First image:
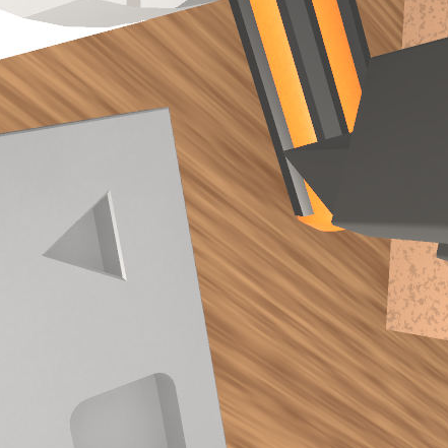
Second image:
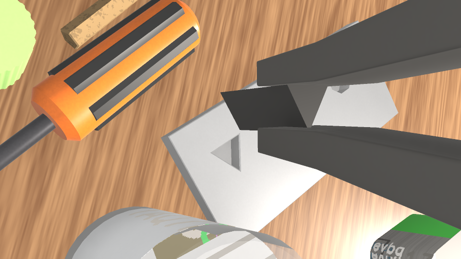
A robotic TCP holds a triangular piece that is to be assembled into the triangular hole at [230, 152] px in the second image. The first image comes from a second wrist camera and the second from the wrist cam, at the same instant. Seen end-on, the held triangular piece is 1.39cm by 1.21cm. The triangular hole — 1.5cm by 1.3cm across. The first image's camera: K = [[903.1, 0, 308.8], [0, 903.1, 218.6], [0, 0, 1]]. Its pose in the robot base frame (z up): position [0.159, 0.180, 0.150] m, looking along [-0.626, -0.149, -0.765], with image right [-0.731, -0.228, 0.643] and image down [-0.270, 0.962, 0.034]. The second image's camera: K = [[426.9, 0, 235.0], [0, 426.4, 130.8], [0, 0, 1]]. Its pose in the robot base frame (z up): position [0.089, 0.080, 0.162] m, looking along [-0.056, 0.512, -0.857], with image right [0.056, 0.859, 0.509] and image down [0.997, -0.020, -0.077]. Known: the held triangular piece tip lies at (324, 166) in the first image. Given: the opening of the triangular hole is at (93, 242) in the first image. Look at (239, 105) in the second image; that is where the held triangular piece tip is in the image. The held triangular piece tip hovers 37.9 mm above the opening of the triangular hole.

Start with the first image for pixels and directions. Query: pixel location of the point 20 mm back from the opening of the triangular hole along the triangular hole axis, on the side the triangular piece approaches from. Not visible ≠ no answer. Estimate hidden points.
(153, 249)

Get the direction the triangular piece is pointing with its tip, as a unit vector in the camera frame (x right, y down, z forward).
[-0.56, -0.04, 0.83]

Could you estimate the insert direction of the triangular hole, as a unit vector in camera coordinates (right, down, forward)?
[-0.64, -0.03, 0.77]

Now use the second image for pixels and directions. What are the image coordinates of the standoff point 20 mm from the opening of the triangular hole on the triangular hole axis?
(257, 150)

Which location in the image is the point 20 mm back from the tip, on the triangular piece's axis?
(278, 102)

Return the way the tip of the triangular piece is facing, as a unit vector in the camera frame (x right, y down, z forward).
[-0.54, -0.02, 0.84]

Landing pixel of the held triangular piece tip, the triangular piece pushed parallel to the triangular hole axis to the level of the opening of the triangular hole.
(189, 117)

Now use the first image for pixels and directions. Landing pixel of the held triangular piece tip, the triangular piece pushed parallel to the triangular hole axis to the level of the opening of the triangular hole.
(189, 169)

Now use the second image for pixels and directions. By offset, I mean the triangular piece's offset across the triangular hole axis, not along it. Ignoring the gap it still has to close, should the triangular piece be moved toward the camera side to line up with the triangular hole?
No

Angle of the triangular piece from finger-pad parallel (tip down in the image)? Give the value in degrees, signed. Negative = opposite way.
1

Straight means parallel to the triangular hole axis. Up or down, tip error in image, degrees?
Up 6°

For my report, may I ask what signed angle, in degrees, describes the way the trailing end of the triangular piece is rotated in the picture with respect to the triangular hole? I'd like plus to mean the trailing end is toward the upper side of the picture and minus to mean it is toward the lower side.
-6°

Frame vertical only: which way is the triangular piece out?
Toward the top

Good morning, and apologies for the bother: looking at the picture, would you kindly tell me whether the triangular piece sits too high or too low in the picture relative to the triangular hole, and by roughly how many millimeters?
Too high, by 17 mm

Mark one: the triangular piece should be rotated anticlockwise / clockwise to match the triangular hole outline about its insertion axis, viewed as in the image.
anticlockwise

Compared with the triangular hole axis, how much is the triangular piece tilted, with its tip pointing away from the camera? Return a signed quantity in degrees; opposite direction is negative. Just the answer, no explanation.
-1
